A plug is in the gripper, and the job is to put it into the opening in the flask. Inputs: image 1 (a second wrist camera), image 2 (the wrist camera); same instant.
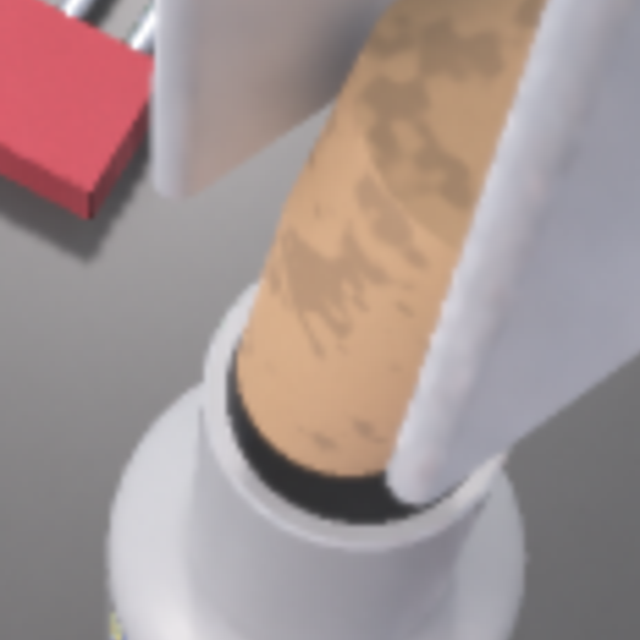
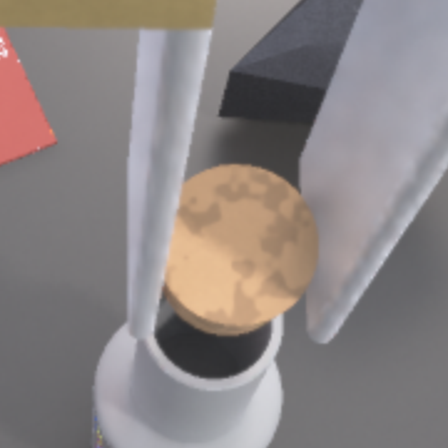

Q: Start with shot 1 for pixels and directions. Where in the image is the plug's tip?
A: (340, 375)
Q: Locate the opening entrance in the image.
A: (360, 394)
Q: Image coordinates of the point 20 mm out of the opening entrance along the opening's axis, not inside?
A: (386, 298)
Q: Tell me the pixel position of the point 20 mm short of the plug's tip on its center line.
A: (431, 249)
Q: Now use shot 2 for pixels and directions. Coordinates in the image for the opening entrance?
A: (212, 320)
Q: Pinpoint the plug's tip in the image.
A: (218, 285)
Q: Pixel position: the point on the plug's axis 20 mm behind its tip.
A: (227, 265)
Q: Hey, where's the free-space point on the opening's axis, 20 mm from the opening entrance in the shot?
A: (226, 276)
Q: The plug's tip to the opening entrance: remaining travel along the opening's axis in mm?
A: 8.9 mm
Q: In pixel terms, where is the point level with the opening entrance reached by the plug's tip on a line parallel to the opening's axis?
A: (211, 304)
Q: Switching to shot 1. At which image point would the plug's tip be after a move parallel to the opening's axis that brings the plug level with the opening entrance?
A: (330, 414)
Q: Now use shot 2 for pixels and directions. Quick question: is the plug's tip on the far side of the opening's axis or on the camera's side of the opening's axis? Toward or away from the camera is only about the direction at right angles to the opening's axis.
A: Far side
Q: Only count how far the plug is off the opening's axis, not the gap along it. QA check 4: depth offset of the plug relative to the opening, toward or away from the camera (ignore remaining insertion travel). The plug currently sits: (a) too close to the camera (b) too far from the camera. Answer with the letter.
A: b
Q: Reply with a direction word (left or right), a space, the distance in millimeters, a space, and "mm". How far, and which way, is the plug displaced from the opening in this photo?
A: left 0.7 mm
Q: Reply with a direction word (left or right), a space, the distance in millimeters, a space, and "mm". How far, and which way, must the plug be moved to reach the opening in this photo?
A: right 0.7 mm
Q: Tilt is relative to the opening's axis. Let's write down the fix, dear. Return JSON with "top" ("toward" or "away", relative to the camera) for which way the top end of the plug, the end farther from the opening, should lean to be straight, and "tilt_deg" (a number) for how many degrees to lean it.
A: {"top": "away", "tilt_deg": 11}
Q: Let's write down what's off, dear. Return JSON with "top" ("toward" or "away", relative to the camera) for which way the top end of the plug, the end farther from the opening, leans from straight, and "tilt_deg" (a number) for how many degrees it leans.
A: {"top": "toward", "tilt_deg": 11}
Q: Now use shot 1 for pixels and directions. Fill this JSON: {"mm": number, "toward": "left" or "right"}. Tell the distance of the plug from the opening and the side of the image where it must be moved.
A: {"mm": 1.5, "toward": "right"}
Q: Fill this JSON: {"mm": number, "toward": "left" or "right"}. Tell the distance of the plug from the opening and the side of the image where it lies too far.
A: {"mm": 1.5, "toward": "left"}
